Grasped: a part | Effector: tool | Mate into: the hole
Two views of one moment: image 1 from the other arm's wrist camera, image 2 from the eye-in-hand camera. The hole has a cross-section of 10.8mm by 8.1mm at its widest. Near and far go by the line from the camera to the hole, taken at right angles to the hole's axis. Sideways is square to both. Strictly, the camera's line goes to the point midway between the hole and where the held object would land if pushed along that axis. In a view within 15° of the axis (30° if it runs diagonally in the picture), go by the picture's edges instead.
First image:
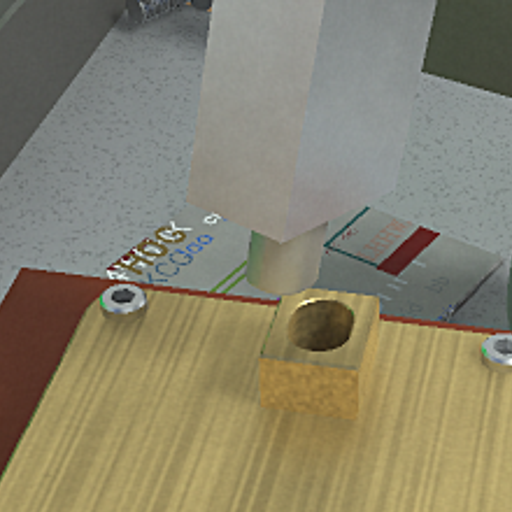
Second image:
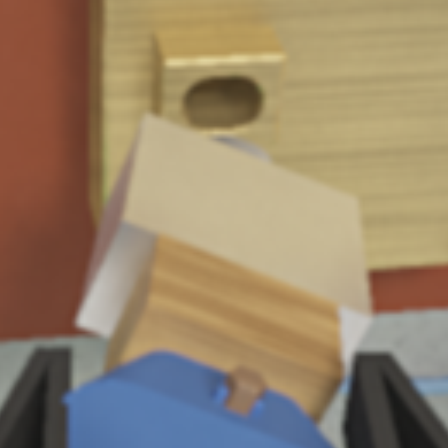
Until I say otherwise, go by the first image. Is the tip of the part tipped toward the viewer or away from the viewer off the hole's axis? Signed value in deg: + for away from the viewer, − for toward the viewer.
-12
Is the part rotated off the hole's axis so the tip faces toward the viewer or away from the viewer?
toward
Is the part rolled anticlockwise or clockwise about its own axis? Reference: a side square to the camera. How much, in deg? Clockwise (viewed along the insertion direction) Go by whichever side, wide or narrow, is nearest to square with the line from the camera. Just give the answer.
clockwise, 28°
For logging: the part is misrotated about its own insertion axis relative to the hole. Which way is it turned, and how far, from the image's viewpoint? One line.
clockwise 21 degrees
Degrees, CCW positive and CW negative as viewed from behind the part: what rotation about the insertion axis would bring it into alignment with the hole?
21°
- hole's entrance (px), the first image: (320, 324)
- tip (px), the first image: (280, 279)
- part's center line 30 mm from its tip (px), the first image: (323, 39)
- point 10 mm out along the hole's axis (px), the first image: (321, 259)
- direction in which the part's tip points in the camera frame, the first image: [-0.20, 0.80, 0.57]
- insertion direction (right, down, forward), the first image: [-0.03, 0.68, 0.74]
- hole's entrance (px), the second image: (222, 104)
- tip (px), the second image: (231, 165)
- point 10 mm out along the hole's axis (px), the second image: (238, 144)
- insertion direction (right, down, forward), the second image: [-0.12, -0.63, 0.77]
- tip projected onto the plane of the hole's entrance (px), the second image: (222, 139)
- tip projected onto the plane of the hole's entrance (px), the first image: (281, 320)
